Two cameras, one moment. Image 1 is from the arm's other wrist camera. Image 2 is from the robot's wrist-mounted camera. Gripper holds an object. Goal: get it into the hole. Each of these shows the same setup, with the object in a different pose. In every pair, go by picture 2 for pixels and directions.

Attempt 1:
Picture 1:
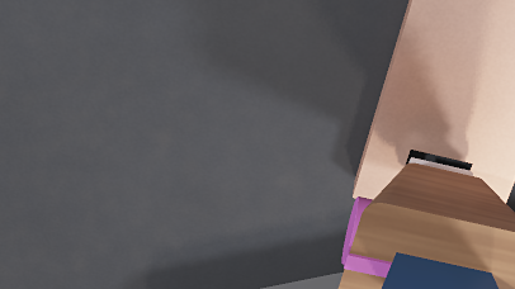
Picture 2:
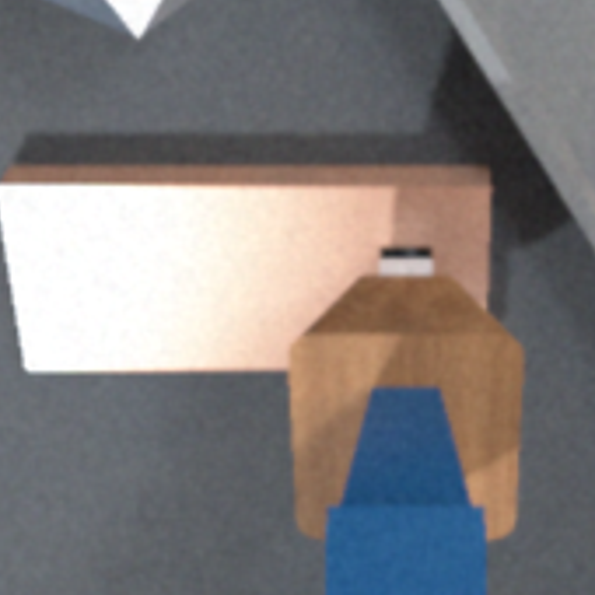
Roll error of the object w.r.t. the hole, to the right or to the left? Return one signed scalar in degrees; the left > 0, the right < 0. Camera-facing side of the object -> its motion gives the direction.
0.0
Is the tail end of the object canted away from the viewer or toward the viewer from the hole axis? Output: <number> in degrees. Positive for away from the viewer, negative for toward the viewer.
0.0
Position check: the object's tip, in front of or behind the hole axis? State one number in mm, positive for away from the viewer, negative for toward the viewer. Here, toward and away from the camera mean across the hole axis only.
0.0
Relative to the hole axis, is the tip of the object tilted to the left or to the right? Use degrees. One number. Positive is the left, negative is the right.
0.0

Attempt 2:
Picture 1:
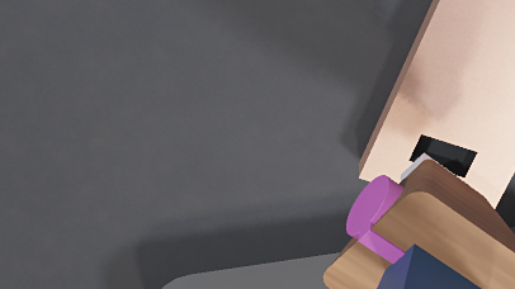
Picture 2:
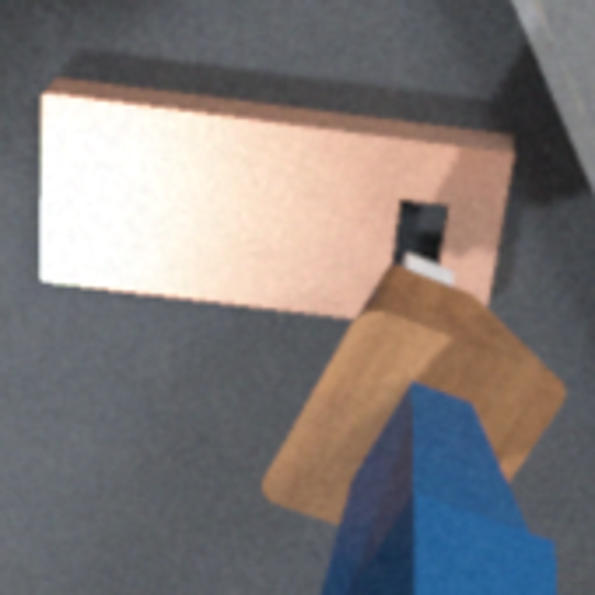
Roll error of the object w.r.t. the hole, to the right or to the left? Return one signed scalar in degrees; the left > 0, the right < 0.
-18.5
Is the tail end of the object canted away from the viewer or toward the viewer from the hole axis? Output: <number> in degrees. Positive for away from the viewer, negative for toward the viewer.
2.7
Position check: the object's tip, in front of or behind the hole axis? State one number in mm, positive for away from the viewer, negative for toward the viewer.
2.7
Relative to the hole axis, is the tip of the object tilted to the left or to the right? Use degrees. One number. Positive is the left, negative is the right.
2.4

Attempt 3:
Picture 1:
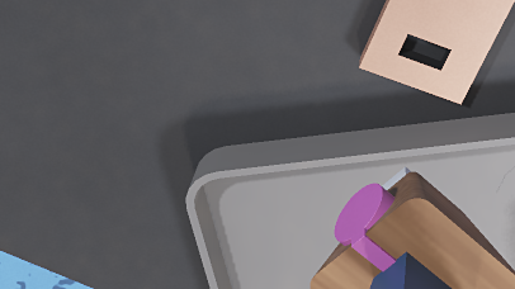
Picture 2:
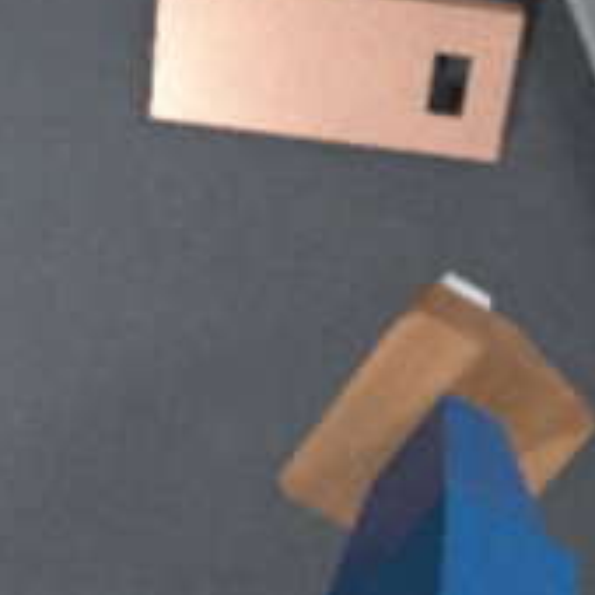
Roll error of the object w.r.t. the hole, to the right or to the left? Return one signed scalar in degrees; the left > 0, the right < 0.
-24.1
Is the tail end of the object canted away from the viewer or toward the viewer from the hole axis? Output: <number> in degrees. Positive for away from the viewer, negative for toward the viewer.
-2.3
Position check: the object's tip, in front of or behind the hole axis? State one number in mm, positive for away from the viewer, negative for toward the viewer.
4.1
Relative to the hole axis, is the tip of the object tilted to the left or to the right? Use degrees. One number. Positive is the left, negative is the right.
-2.5

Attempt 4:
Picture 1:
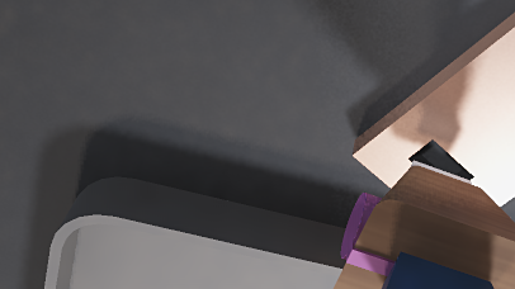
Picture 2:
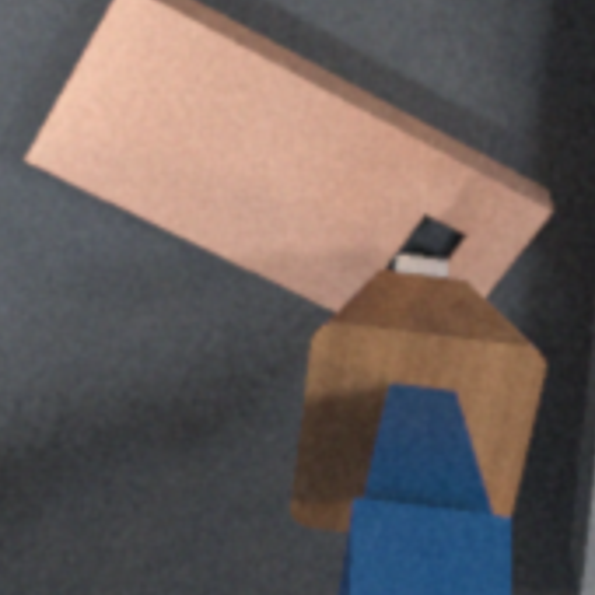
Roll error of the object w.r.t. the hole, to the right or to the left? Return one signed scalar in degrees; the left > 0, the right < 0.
23.6
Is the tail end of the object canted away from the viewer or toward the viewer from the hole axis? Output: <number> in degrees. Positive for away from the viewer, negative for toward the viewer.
0.1
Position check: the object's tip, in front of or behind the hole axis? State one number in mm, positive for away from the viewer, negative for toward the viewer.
1.6
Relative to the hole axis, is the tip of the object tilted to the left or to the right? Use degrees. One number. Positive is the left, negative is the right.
-1.0

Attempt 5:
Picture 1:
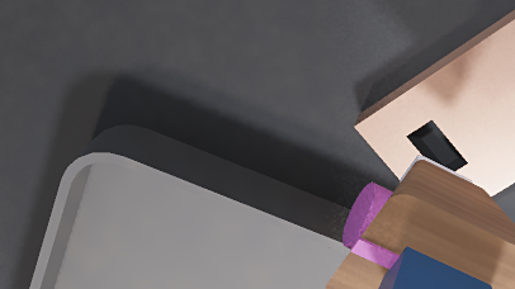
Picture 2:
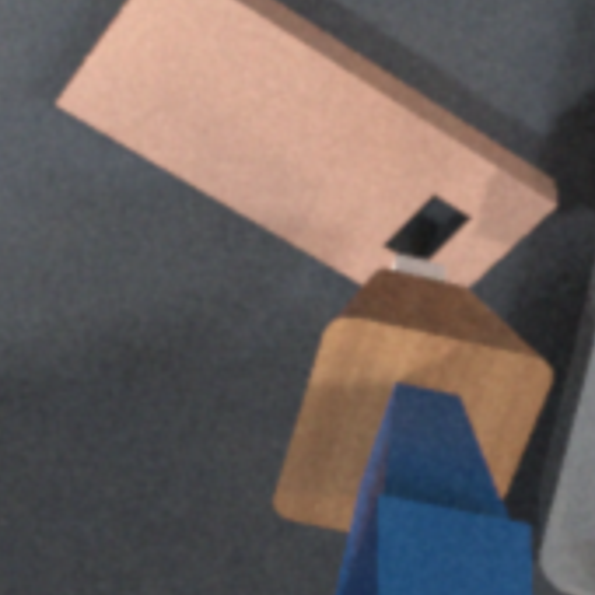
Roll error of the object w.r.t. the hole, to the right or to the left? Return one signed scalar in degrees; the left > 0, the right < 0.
21.0
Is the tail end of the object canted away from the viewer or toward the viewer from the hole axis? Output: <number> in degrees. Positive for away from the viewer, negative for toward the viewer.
-6.7
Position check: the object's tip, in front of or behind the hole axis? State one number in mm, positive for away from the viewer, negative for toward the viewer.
-0.3
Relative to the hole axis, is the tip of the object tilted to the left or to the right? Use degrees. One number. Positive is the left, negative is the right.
3.9

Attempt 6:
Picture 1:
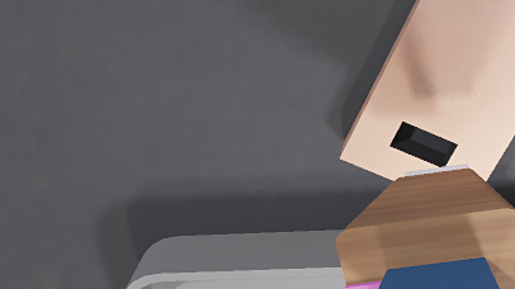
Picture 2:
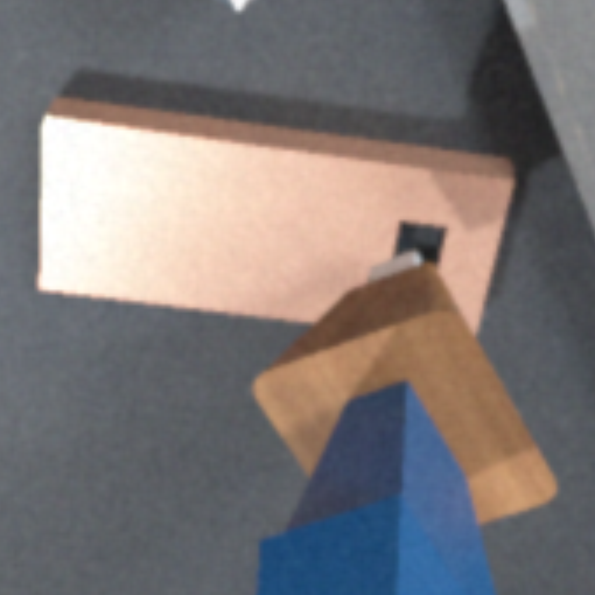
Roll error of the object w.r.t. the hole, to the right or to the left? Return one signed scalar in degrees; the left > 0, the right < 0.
34.4
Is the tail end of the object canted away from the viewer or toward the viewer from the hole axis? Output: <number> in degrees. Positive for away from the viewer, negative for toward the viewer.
-2.5
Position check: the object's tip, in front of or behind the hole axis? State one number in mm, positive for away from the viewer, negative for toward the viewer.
-4.0
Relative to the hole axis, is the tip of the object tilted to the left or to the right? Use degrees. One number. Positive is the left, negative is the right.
-1.0
